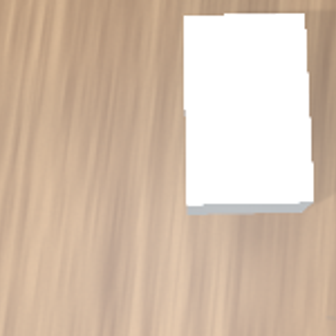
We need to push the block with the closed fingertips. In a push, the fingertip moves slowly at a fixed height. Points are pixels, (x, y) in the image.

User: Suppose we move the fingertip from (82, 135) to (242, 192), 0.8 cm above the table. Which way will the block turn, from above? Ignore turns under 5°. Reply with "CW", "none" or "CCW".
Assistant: CCW
